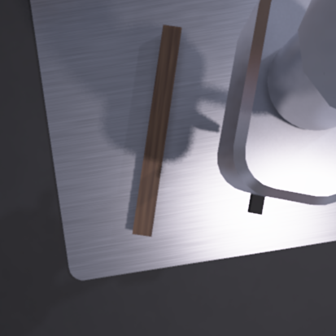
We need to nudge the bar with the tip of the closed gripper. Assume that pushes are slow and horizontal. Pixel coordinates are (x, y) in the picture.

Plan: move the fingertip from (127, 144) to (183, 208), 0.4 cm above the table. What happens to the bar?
It slides, and turns counterclockwise by about 25° (seen from above).
